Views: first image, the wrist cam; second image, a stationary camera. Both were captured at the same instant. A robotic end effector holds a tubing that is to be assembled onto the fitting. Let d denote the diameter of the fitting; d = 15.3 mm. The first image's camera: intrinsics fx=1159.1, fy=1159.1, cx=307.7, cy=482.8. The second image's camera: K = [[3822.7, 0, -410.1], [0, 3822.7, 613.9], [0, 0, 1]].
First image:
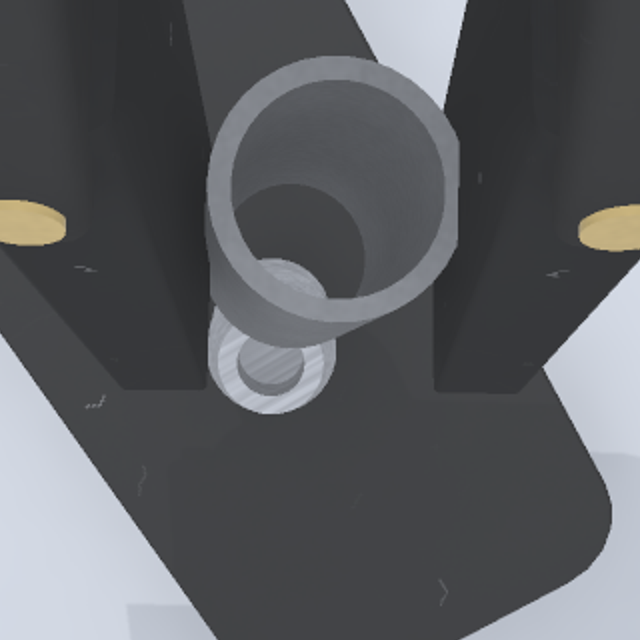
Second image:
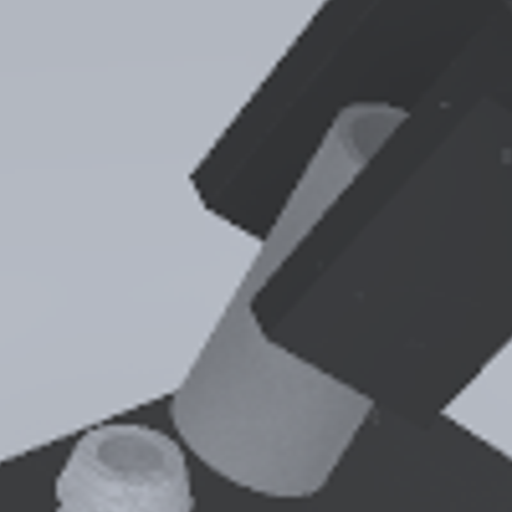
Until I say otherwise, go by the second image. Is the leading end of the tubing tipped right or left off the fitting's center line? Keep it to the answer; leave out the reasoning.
left
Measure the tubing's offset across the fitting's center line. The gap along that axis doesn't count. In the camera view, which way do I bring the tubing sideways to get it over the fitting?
To the left
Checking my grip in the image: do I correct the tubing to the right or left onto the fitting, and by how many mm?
Left, 12.5 mm
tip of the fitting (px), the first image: [270, 363]
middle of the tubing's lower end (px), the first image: [292, 258]
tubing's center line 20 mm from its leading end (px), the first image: [311, 230]
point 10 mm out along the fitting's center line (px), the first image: [269, 388]
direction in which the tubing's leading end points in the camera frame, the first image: [-0.10, -0.07, 0.99]
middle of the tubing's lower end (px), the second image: [248, 440]
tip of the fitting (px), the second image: [130, 454]
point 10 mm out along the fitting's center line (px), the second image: [143, 380]
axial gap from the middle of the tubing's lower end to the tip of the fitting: 3.4 mm
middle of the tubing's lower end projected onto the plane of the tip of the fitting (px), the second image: [243, 465]
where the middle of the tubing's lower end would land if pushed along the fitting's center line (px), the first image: [291, 253]
